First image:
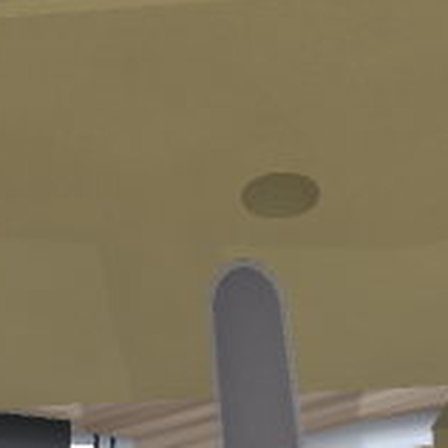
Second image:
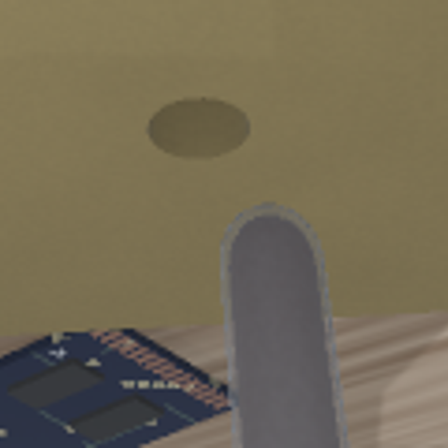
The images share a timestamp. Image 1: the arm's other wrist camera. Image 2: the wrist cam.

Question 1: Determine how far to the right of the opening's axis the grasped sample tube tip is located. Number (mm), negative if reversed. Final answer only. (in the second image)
5.4
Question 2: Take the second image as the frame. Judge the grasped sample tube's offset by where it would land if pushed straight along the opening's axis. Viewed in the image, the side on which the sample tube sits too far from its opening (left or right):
Right
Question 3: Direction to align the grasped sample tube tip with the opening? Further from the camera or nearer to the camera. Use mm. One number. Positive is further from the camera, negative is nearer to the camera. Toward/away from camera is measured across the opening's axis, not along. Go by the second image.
0.0
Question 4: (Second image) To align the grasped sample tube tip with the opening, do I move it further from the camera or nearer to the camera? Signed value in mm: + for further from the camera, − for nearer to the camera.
0.0
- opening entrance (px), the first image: [280, 196]
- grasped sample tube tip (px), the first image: [242, 264]
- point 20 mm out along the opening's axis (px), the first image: [304, 365]
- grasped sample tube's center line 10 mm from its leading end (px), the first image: [251, 353]
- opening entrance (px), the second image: [198, 129]
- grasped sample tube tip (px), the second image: [266, 212]
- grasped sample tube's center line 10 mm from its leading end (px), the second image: [278, 327]
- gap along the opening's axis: 8.5 mm
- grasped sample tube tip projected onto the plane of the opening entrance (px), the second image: [257, 125]
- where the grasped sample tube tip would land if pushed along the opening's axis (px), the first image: [235, 198]
